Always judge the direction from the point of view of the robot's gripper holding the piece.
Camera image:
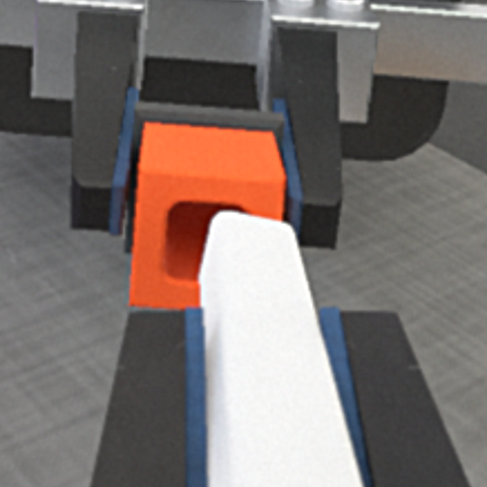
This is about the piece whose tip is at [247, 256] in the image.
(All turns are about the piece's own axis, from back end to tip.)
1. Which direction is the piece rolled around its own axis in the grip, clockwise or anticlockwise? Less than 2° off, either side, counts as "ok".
clockwise
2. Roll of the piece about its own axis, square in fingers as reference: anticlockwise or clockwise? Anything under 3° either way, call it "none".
clockwise
